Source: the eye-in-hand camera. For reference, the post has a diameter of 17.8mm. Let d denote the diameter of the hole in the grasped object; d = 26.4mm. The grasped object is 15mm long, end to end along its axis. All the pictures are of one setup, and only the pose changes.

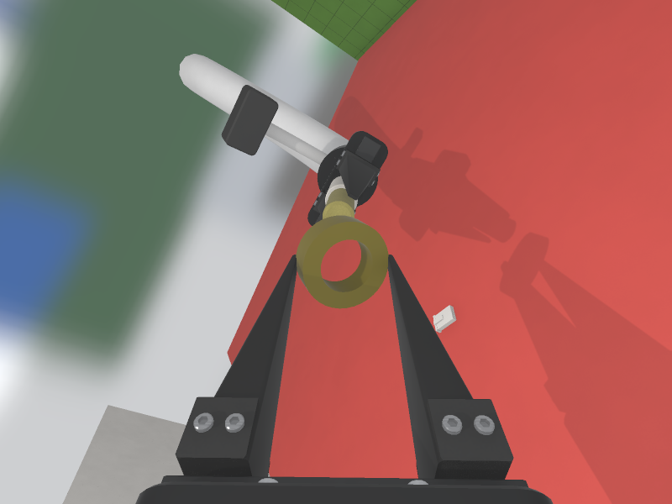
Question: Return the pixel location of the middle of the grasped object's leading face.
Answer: [337, 257]
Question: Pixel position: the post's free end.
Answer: [338, 217]

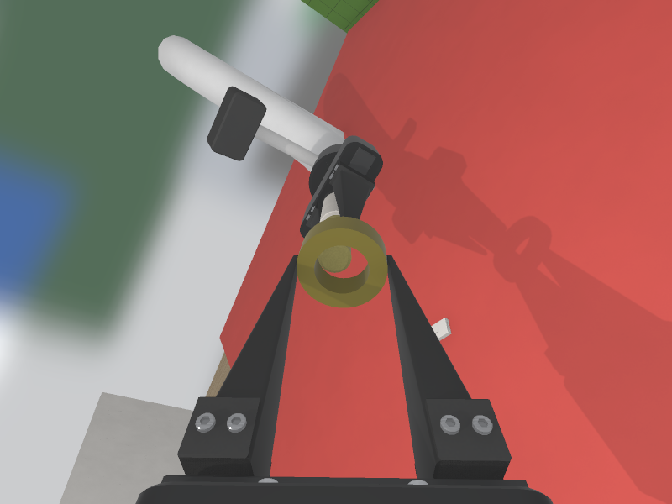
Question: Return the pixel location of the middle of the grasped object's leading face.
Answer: [343, 256]
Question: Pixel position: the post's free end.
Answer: [334, 259]

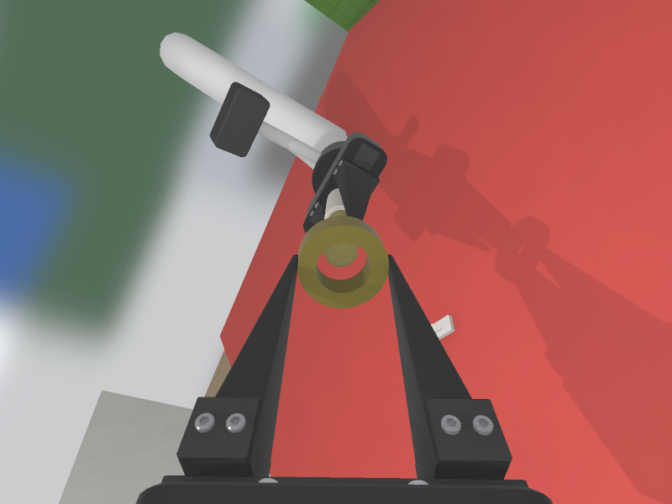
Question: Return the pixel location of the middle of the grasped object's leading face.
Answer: [341, 256]
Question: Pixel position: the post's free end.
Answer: [340, 253]

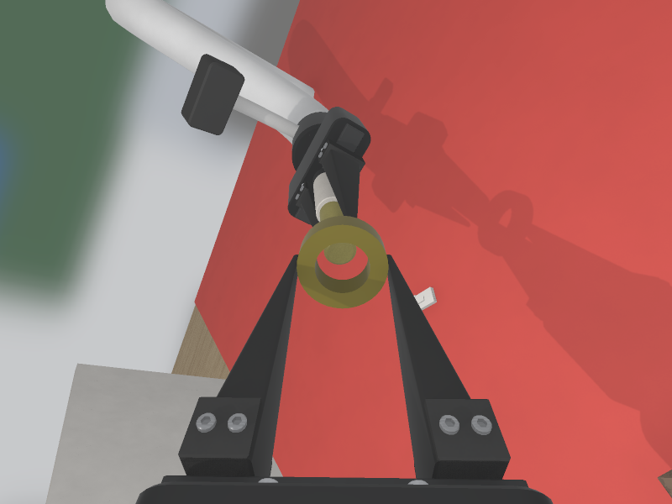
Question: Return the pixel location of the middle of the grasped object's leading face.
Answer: [342, 256]
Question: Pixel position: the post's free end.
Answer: [340, 252]

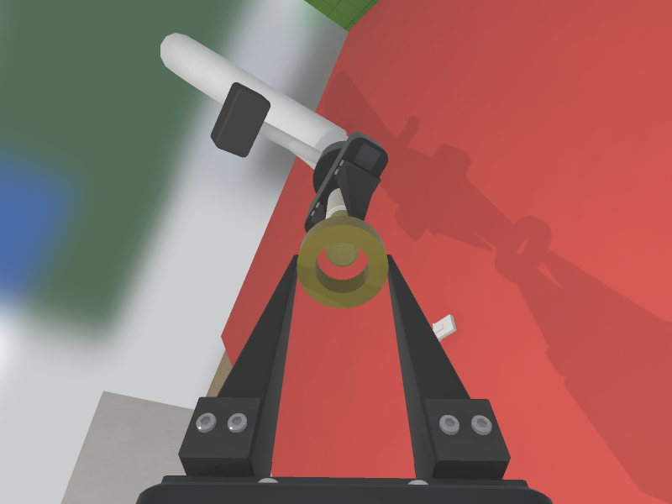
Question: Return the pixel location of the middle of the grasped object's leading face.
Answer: [342, 256]
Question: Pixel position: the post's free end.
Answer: [342, 252]

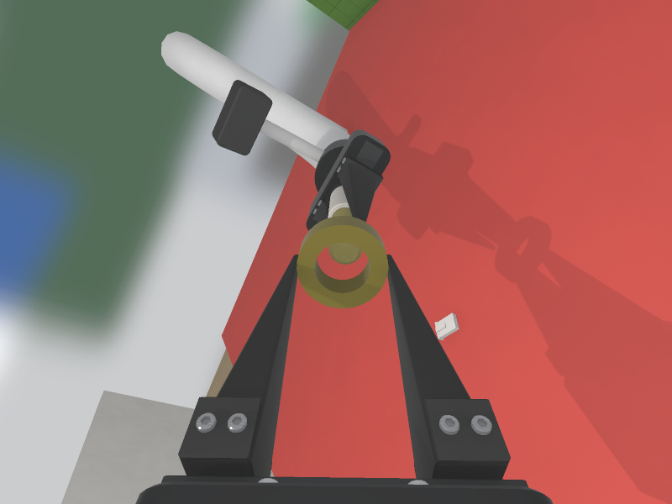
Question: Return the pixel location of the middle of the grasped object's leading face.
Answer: [342, 256]
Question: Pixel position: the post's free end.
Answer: [345, 250]

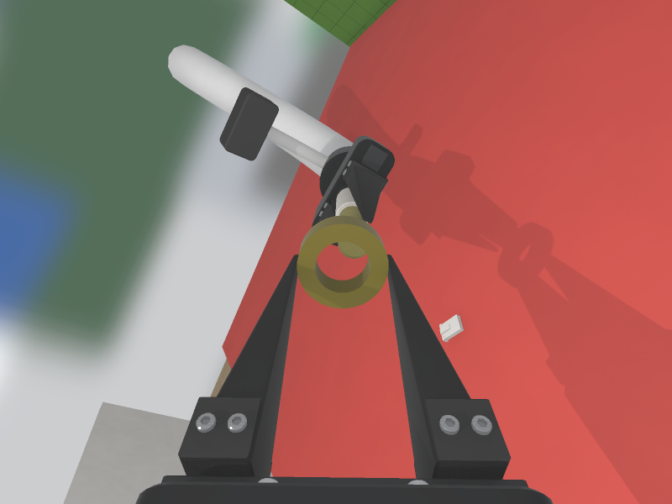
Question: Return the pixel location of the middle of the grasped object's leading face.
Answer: [342, 256]
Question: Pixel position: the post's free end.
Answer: [354, 244]

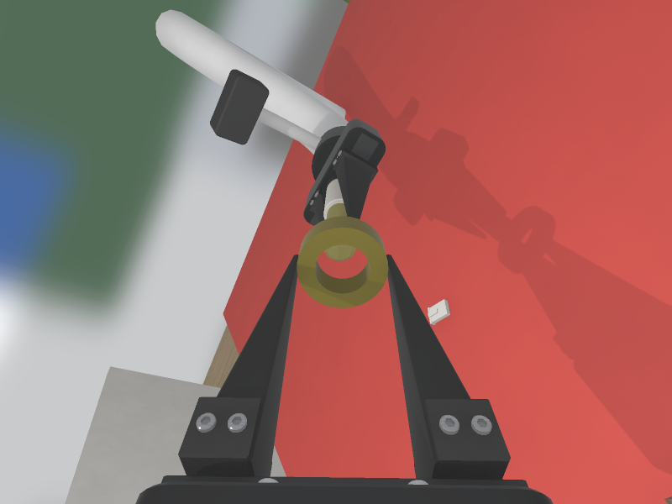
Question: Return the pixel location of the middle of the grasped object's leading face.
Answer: [342, 256]
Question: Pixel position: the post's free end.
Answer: [339, 248]
